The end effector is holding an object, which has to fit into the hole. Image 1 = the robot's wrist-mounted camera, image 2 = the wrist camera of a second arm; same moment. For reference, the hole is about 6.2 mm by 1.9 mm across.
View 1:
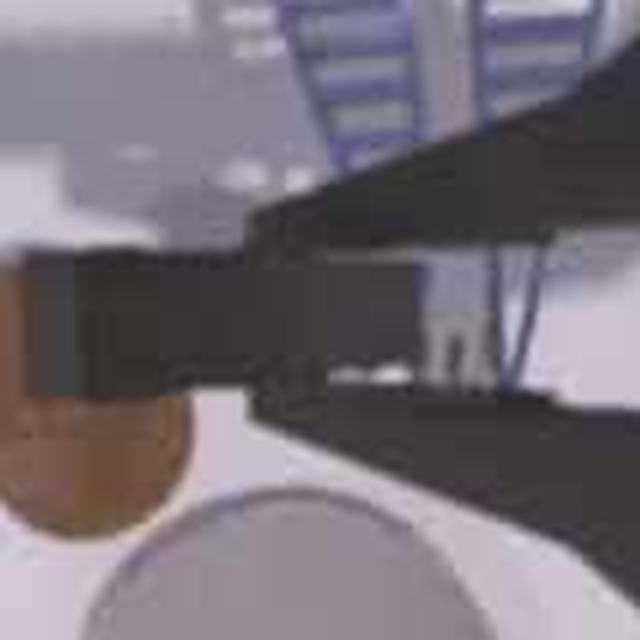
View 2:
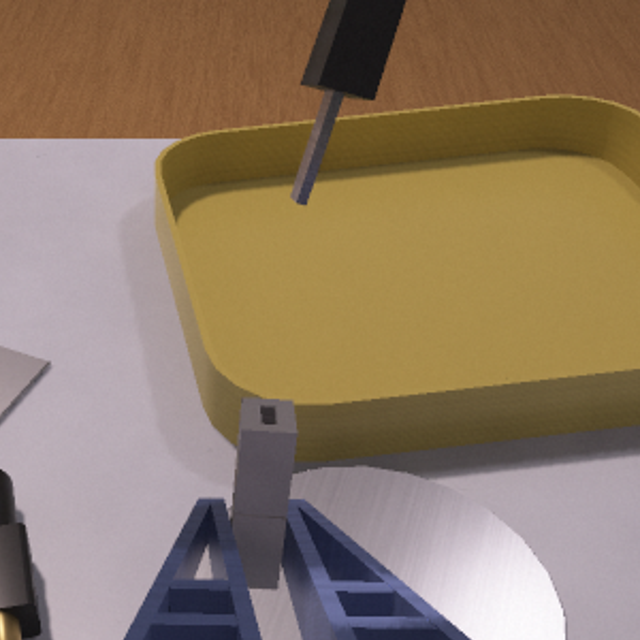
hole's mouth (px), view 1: (454, 357)
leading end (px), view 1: (433, 312)
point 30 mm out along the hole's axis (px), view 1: (430, 359)
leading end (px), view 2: (297, 201)
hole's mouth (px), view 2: (268, 414)
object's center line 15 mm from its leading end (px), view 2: (349, 49)
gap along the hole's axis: 27 mm
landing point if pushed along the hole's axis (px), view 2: (272, 432)
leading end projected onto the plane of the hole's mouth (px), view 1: (455, 315)
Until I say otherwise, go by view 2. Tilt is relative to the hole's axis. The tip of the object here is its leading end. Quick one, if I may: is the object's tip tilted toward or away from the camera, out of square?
Toward
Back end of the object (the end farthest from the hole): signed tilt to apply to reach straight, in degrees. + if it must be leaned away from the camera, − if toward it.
-4°
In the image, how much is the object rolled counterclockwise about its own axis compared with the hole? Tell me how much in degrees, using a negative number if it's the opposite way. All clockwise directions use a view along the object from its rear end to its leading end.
+4
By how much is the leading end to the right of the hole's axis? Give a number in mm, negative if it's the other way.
+1
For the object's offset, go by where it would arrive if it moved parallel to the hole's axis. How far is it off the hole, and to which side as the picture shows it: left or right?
1 mm to the right
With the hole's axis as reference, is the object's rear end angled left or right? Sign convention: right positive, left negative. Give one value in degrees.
+13
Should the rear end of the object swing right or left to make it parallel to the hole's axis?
left
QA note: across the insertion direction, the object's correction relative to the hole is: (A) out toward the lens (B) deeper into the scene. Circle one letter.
B
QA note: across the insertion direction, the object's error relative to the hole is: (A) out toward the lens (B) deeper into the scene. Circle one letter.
A
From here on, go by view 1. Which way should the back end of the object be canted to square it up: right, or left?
It should be canted right.
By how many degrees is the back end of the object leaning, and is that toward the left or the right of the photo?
14°, toward the left.
